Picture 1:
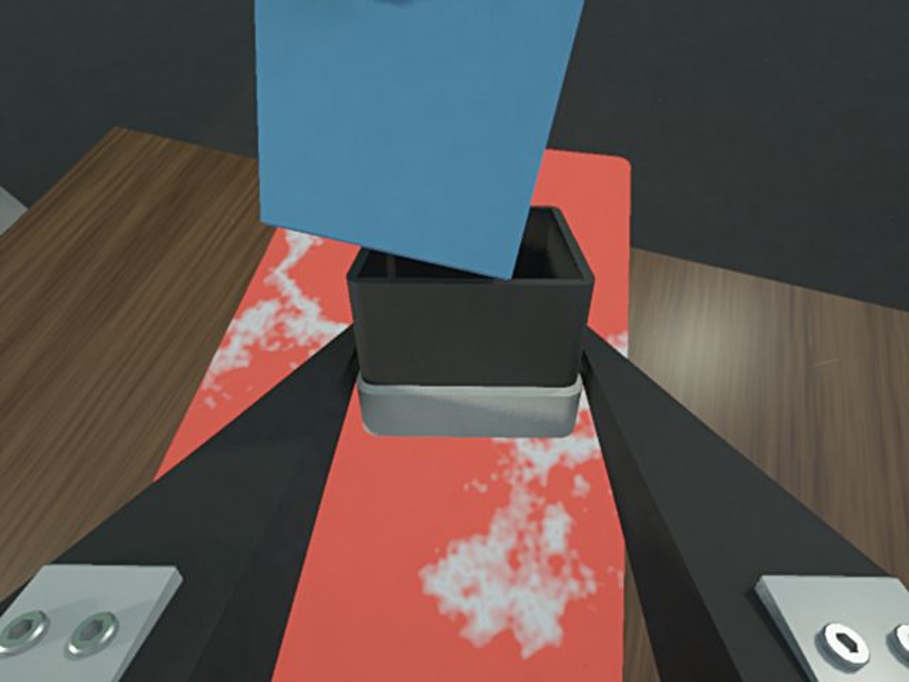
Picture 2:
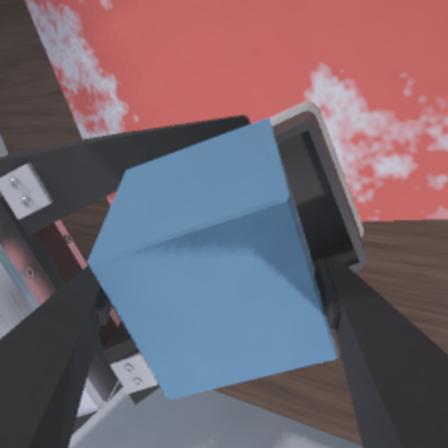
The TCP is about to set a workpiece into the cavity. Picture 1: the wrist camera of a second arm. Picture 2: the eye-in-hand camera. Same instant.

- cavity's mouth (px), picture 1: (470,236)
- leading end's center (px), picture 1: (412,222)
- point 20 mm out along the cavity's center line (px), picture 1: (471,152)
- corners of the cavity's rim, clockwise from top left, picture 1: (391,206), (551,207), (584,279), (356,277)
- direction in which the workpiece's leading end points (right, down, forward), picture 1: [-0.19, 0.85, 0.49]
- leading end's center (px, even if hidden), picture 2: (221,210)
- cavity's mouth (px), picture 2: (267,226)
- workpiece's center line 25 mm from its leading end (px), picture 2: (220,248)
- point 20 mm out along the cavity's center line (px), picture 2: (262,248)
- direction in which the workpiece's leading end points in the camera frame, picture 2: [0.04, -0.57, 0.82]
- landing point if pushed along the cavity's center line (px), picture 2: (224,203)
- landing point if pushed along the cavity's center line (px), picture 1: (414,252)

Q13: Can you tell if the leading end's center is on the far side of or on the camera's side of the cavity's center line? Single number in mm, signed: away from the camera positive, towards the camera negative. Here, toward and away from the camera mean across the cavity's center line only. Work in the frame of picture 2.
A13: -2.7

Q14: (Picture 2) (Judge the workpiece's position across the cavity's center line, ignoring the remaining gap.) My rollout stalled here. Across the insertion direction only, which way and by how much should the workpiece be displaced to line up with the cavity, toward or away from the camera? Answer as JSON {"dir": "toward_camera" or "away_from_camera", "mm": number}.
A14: {"dir": "away_from_camera", "mm": 2.7}

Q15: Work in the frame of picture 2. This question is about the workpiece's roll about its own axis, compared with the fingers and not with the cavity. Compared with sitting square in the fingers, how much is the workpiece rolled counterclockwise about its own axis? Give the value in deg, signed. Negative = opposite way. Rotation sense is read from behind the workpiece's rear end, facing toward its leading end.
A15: 21

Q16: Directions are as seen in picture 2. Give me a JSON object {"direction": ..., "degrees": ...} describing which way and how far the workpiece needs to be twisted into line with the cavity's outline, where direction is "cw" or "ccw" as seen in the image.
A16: {"direction": "ccw", "degrees": 6}

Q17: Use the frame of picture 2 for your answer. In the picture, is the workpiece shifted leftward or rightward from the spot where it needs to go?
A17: It's shifted leftward.

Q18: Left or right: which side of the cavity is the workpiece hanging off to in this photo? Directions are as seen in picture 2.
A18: left

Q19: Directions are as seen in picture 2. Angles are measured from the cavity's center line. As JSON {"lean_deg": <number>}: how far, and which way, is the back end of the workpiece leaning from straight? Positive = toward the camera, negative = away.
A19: {"lean_deg": -5}
